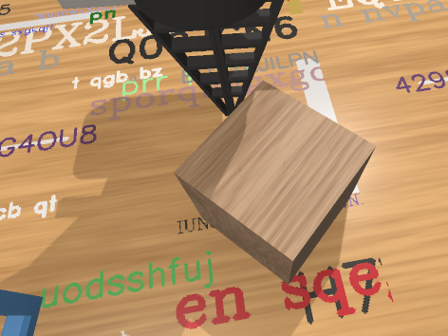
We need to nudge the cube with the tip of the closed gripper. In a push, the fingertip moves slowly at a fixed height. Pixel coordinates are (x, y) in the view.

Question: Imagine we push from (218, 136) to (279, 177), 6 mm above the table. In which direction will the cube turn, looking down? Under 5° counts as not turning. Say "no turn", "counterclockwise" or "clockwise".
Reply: clockwise

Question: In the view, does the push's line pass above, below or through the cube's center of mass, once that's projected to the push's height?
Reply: Above it

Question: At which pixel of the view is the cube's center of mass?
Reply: (276, 188)

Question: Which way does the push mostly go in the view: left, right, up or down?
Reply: right
